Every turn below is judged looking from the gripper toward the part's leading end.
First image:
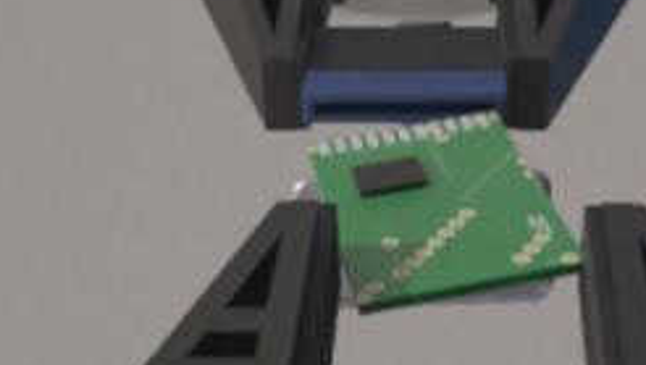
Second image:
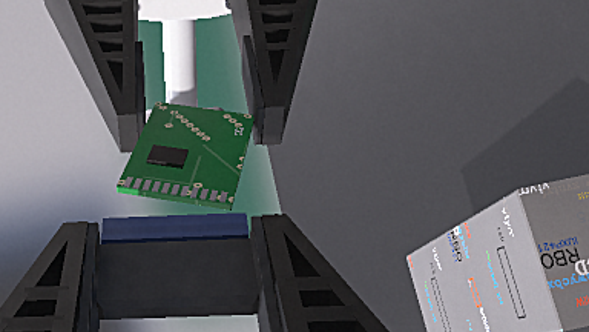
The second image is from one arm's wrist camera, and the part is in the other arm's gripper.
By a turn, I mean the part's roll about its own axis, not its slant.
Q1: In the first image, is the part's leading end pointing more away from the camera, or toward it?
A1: Away
